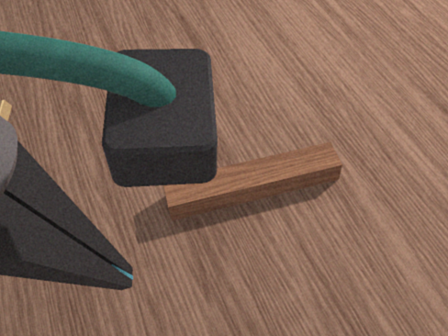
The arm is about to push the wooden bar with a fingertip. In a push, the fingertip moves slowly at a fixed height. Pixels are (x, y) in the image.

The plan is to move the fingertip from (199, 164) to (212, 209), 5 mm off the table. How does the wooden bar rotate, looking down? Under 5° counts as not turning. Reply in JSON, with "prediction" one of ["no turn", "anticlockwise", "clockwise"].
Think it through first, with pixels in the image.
In the image, it goes mostly down.
The center of mass is at (253, 180).
The push's line passes left of the center of mass.
Pushing down, left of the center of mass, turns it counterclockwise.
Answer: {"prediction": "anticlockwise"}
